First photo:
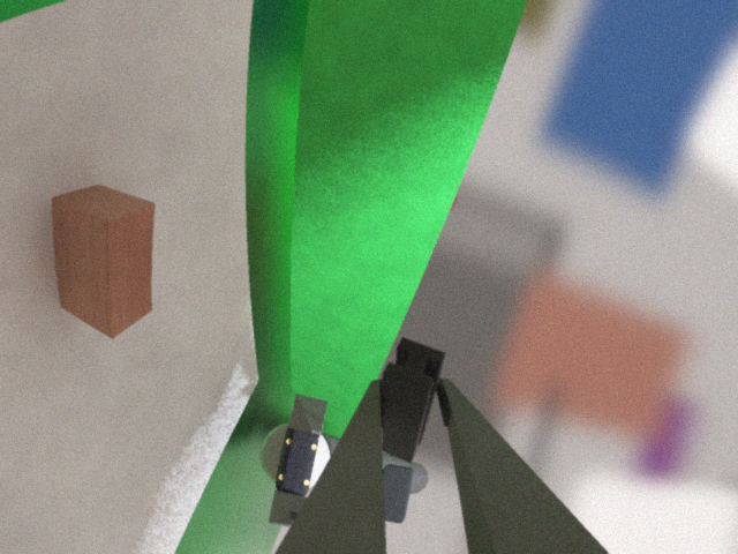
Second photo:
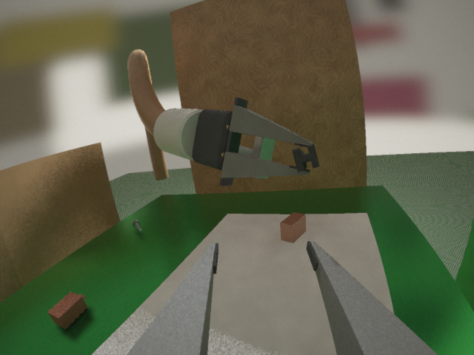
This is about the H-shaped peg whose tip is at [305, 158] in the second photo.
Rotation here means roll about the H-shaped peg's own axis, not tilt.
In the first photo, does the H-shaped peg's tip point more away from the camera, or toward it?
Away
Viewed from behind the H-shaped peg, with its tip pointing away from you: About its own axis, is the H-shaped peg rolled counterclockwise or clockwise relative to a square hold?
Clockwise
